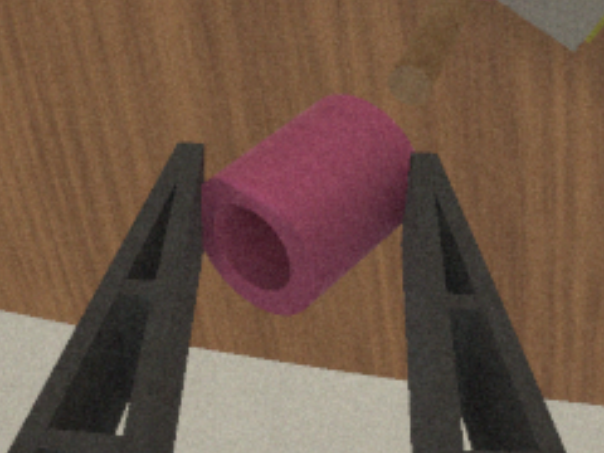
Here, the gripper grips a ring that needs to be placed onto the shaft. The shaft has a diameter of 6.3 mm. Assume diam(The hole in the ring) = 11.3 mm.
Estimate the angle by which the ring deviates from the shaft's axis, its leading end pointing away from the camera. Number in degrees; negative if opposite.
-9
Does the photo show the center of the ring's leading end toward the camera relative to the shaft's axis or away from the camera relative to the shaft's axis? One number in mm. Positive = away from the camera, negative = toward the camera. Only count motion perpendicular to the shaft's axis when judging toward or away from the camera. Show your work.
Leading end at (363, 159), shaft at (409, 85)
Gap along the axis ≈ 21.5 mm
Pushed straight on, it lands at (410, 71)
Its miss has a component of 12.3 px toward the camera
Scale that way ≈ 6.03 px/mm
Offset = 12.3 / 6.03 = 2.0 mm
So: -2.0
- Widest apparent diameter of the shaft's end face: 46 px
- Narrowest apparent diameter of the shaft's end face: 37 px
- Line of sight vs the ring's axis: 50 deg
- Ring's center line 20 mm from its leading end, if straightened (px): (307, 261)
